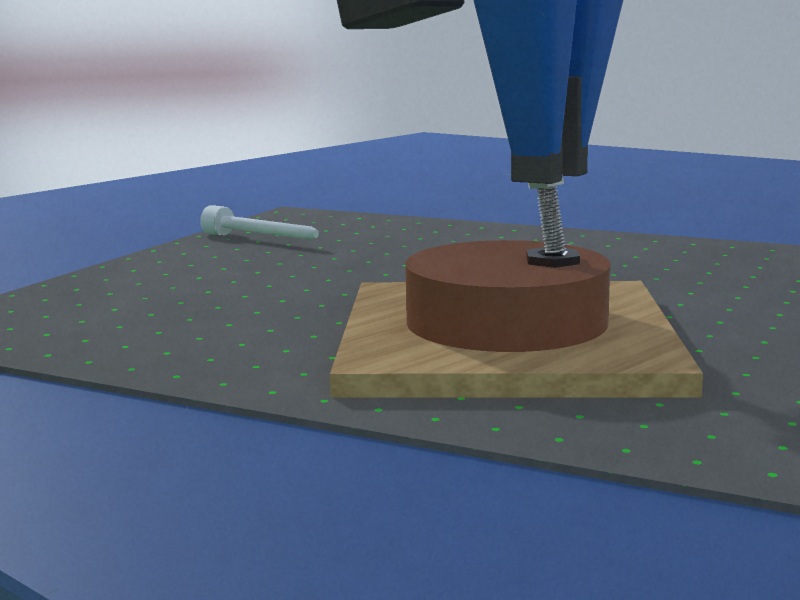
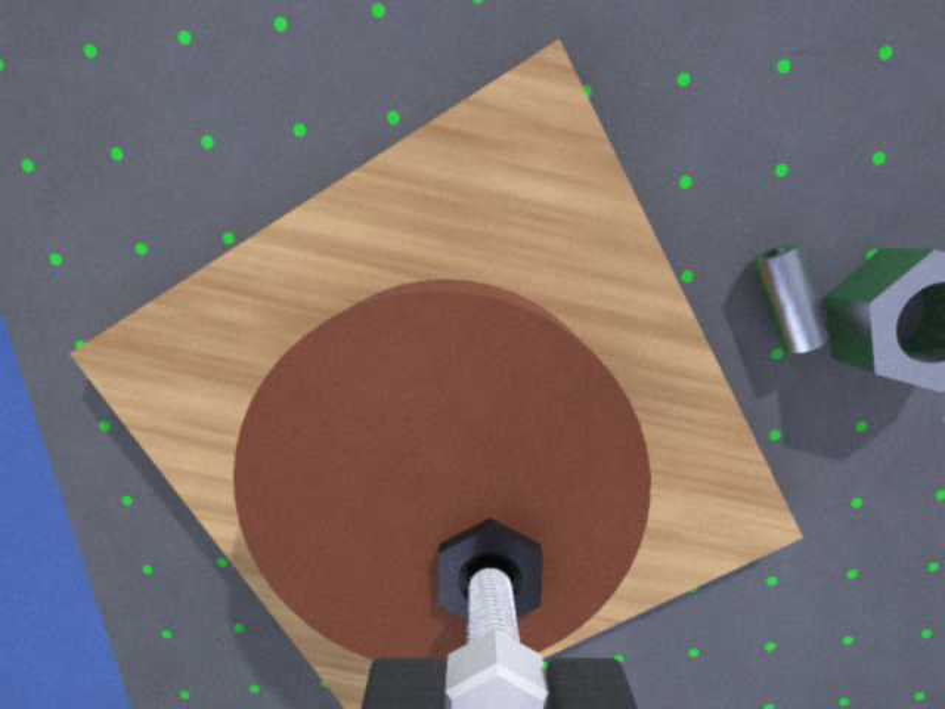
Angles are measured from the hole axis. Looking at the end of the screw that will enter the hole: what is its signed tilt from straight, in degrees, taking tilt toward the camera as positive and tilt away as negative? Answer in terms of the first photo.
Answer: 4°

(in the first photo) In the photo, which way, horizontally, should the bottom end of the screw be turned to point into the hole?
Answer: Left

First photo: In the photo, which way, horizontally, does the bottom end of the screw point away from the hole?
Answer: Right

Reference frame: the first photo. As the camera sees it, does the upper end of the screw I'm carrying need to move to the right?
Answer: Yes

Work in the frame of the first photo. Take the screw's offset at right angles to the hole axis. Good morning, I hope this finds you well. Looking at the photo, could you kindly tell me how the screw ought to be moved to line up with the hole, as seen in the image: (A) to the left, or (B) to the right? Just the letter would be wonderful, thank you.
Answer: A
